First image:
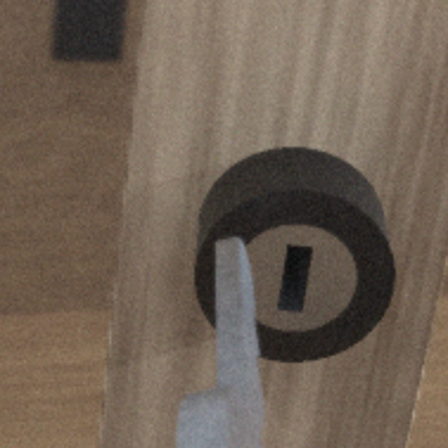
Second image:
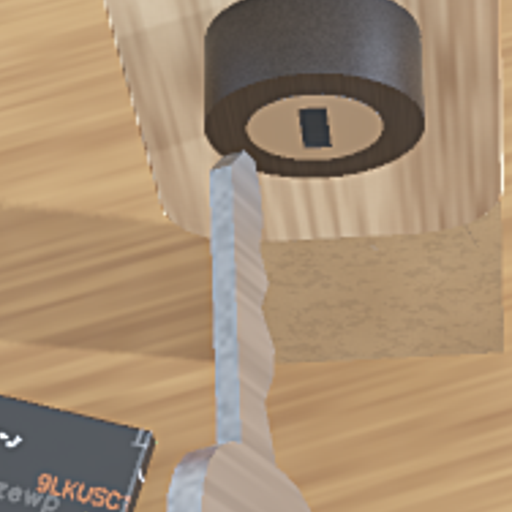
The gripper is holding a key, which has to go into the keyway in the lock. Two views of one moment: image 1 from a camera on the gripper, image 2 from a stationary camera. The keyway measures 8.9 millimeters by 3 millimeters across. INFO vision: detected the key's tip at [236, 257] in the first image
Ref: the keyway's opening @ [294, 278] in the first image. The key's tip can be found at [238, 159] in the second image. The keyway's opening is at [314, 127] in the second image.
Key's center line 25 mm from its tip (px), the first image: [242, 409]
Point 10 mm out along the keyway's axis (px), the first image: [298, 330]
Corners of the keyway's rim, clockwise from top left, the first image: [287, 244], [313, 247], [302, 312], [276, 309]
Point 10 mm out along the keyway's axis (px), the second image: [316, 212]
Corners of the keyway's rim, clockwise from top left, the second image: [297, 108], [326, 106], [331, 146], [303, 148]
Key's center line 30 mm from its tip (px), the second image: [248, 434]
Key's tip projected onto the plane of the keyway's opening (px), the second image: [237, 104]
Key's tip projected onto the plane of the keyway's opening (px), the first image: [236, 227]

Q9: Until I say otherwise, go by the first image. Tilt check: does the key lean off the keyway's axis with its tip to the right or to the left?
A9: Left

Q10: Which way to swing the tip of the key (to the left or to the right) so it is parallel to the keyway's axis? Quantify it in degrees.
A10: Right, 1.8°

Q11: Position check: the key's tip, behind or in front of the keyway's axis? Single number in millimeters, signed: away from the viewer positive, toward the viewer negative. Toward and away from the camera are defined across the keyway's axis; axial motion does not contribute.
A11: -7.1

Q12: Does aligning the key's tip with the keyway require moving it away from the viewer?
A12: Yes

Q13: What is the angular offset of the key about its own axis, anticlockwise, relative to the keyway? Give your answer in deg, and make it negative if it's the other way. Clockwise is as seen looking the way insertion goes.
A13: 21.0

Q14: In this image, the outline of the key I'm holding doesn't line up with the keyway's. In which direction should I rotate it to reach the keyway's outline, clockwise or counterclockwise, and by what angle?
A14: Clockwise, 21.0°.

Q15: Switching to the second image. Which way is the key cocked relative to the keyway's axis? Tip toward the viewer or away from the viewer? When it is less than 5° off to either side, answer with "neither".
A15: neither
